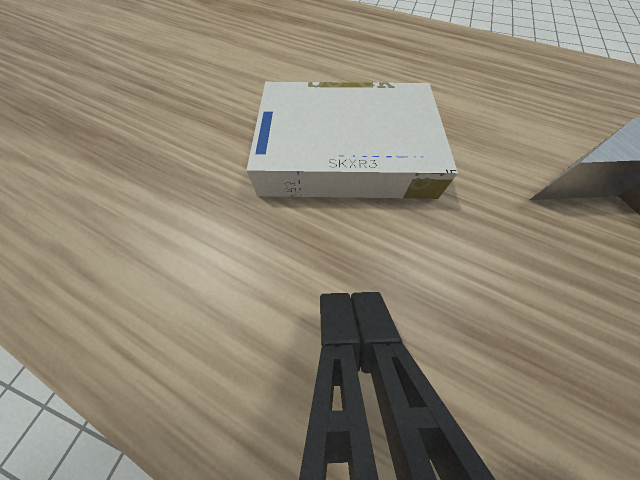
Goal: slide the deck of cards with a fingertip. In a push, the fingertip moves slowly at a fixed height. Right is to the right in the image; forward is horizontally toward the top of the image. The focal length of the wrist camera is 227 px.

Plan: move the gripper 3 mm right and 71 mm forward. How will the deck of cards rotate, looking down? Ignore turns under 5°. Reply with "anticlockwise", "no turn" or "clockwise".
no turn

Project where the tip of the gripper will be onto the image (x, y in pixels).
(347, 150)

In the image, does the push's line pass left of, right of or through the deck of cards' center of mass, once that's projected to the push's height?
Through it
